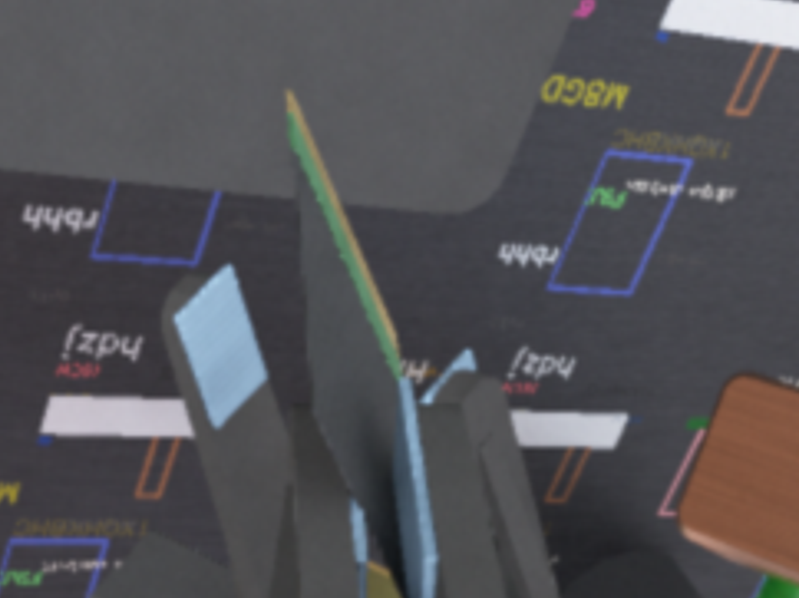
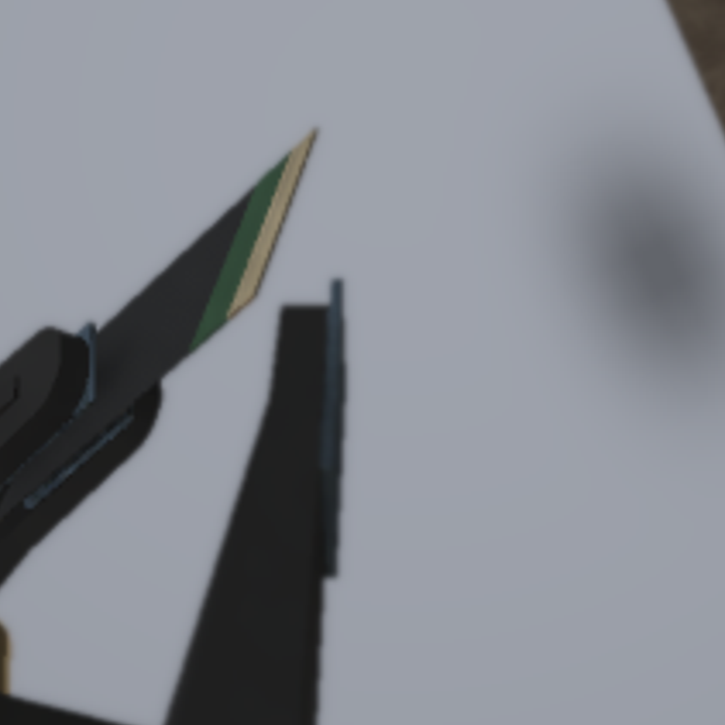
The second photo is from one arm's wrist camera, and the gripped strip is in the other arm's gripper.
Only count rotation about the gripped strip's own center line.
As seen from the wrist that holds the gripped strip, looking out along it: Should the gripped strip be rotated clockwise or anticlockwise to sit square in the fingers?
Clockwise
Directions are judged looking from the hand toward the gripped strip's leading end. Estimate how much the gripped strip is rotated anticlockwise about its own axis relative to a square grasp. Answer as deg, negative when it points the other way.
21.4
